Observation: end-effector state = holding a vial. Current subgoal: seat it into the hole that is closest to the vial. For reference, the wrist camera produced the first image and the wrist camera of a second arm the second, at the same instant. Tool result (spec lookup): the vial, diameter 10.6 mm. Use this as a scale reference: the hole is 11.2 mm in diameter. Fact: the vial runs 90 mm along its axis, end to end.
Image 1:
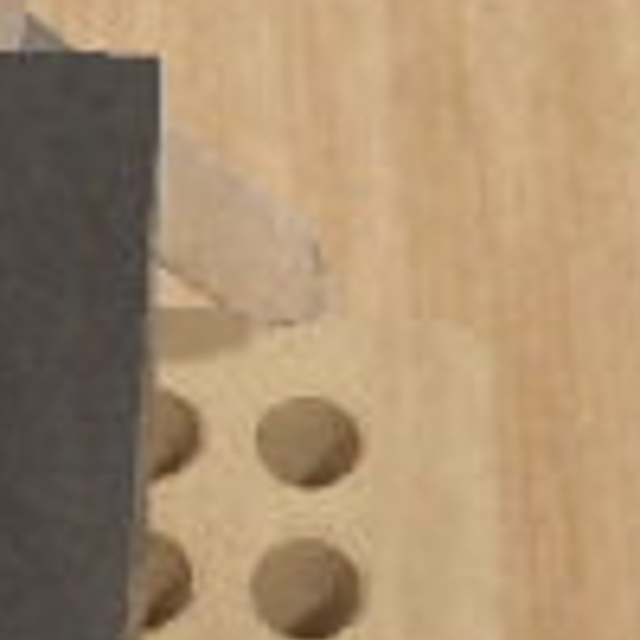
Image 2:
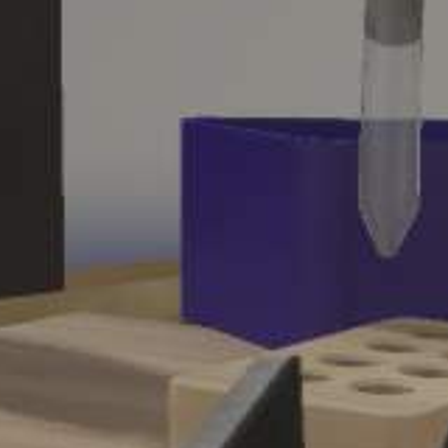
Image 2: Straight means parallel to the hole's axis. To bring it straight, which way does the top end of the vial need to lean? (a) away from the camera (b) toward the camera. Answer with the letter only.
b
